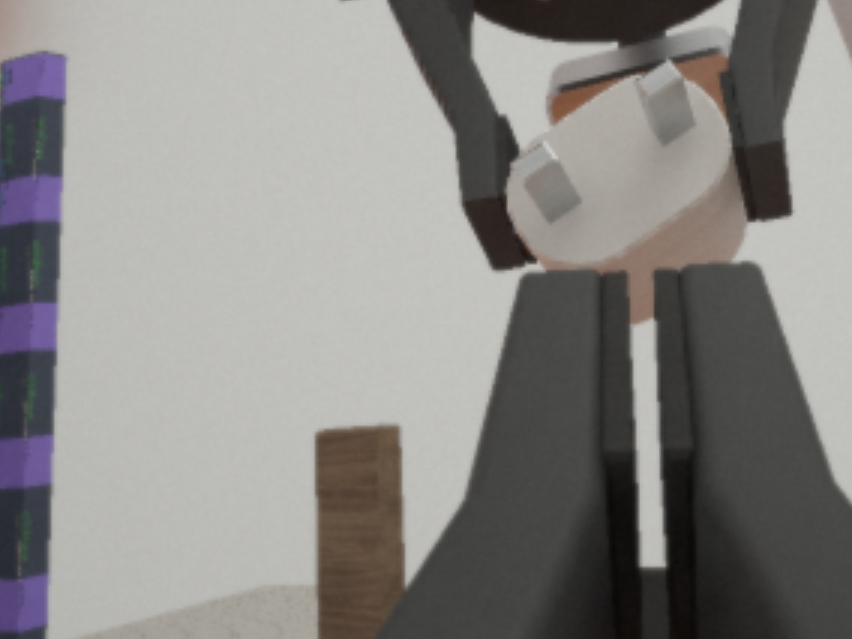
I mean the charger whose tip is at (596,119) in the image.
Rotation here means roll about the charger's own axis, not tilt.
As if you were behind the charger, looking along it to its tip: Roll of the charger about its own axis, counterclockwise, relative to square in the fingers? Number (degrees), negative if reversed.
-25
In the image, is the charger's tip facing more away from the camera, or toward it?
toward
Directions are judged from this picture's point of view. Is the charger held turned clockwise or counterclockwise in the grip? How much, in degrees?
25° counterclockwise
